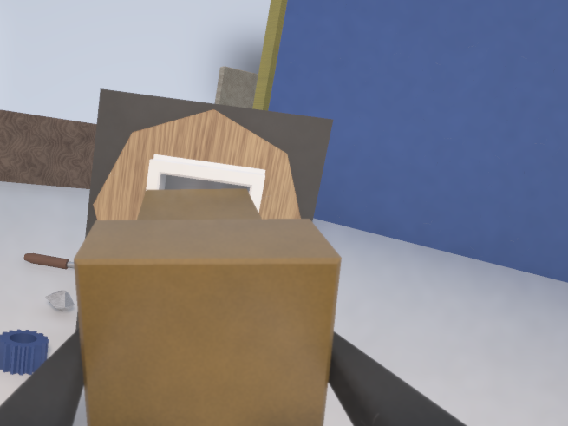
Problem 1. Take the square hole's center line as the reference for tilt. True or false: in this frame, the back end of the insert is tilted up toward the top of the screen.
False

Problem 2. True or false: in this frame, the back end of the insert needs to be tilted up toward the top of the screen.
True

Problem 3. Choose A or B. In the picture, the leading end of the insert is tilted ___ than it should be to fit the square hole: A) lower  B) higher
B

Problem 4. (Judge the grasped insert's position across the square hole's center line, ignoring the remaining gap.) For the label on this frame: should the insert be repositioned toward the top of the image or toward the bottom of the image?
Top

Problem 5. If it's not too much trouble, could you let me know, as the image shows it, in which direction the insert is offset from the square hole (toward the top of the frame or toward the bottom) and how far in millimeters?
Toward the bottom of the frame, 1.4 mm

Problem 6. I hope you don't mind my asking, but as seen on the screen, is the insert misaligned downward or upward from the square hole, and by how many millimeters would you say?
Downward, 1.4 mm

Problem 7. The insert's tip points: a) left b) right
a

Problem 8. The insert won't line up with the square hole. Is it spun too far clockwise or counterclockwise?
It's spun 8° too far counterclockwise.

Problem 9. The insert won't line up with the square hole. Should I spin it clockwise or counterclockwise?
Spin it 8° clockwise.

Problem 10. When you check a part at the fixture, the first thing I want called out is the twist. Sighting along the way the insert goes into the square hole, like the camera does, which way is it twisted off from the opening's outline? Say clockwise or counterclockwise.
counterclockwise
